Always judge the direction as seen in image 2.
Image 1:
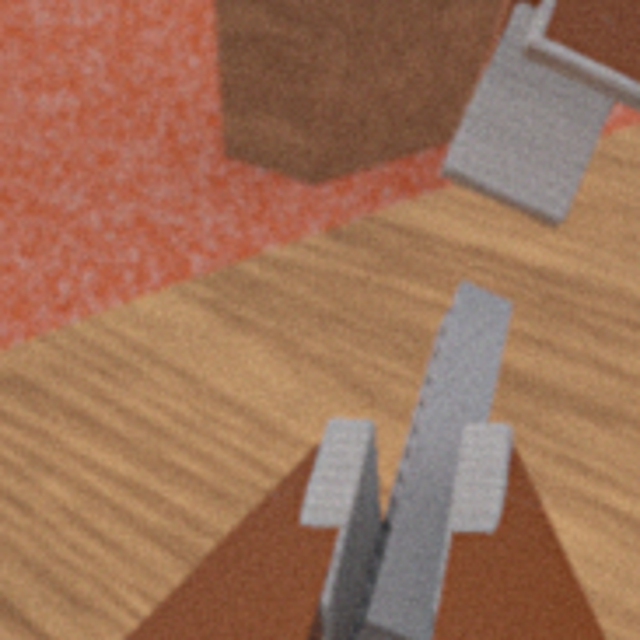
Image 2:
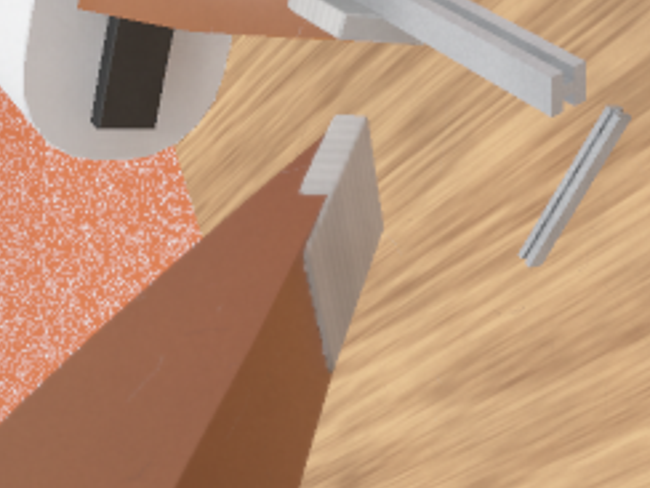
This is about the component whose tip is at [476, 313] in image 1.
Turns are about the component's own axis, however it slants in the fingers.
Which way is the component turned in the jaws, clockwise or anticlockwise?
anticlockwise

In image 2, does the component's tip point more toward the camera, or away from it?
toward
